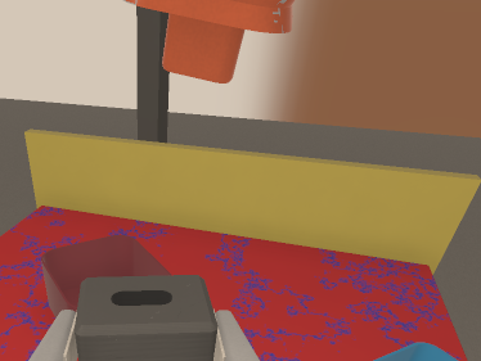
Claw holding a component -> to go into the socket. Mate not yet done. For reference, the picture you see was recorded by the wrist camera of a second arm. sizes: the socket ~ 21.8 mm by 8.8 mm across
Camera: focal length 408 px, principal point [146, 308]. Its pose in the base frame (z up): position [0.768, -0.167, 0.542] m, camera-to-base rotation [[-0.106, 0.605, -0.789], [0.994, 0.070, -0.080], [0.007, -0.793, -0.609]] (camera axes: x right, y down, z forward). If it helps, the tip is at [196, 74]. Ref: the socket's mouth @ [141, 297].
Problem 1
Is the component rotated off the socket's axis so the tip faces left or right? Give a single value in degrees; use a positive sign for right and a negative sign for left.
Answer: -8

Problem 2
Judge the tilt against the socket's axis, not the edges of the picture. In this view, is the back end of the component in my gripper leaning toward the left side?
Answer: No
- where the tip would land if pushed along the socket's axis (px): [183, 264]

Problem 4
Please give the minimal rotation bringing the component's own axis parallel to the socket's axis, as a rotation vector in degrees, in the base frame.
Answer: [8, -8, 0]

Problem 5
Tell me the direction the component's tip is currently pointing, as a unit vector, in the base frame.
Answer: [-0.13, -0.13, -0.98]

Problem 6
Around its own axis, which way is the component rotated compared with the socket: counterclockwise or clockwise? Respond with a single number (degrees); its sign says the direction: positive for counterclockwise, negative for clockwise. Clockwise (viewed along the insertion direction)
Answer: -18

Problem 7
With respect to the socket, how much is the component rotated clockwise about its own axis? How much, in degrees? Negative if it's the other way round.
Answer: +18

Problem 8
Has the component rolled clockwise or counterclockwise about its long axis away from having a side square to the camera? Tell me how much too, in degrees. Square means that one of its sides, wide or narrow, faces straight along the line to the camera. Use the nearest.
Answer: 7° clockwise

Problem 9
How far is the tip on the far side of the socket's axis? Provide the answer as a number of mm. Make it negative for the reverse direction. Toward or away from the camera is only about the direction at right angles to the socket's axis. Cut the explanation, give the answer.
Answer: +23.2

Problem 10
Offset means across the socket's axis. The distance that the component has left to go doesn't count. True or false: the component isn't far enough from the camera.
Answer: False
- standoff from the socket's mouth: 66.0 mm

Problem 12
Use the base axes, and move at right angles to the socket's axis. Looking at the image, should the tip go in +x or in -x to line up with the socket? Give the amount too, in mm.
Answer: 24.0 mm +x
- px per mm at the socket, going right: 2.8

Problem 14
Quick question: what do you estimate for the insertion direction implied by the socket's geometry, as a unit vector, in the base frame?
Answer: [0.00, 0.01, -1.00]
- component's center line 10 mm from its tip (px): [204, 34]

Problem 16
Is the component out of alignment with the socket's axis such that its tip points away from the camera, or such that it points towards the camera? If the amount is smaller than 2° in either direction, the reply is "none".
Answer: away
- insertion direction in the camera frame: [0.00, 0.79, 0.61]
